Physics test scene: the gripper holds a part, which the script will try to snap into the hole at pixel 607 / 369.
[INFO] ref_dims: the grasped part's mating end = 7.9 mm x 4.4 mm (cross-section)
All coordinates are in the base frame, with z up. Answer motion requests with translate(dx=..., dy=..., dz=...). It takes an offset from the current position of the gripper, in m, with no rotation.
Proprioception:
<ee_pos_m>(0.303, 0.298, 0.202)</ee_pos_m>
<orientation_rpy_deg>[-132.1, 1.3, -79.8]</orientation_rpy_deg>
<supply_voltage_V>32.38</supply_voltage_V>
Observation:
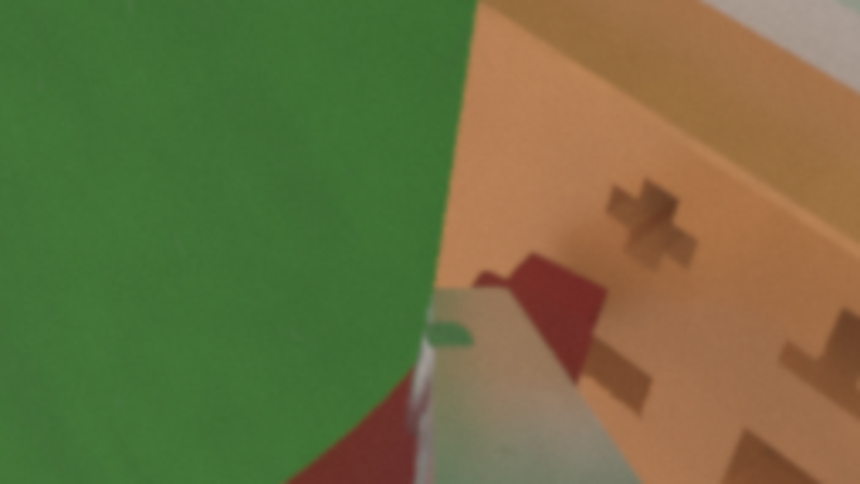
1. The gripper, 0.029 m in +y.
translate(dx=0.000, dy=0.029, dz=0.000)
